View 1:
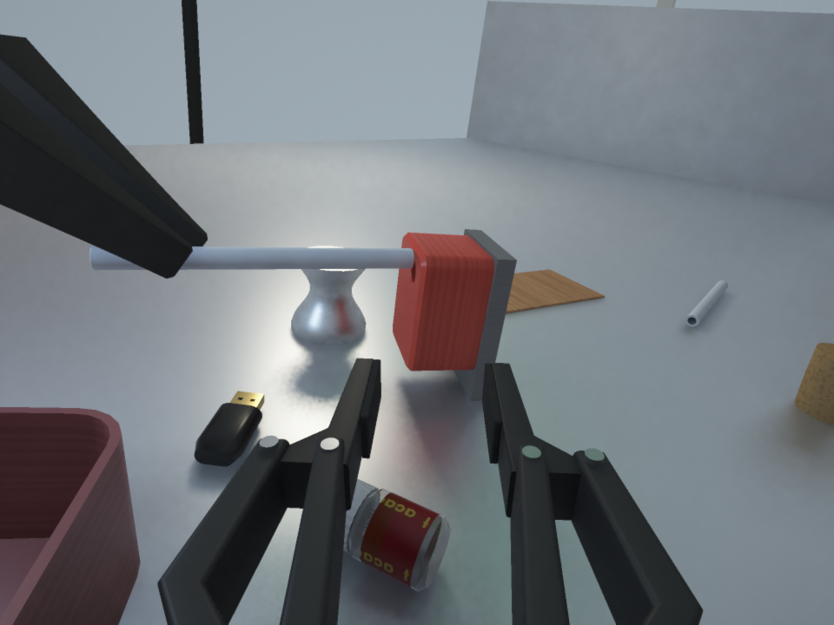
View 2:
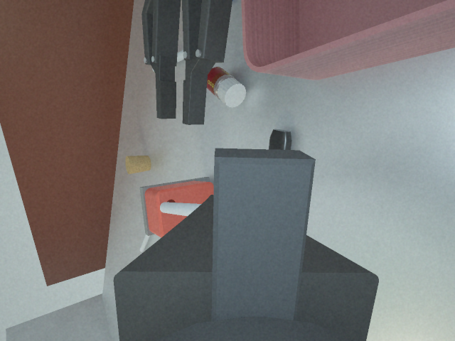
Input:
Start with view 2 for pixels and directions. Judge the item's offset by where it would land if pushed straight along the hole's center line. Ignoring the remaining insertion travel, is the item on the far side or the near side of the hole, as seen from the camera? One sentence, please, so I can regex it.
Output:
It is on the near side.
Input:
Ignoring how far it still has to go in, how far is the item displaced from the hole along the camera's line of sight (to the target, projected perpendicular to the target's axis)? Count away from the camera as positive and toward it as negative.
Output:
-5 mm
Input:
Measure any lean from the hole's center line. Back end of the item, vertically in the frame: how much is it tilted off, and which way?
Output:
4°, up
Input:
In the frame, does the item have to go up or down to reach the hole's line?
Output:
It has to go up in the frame.
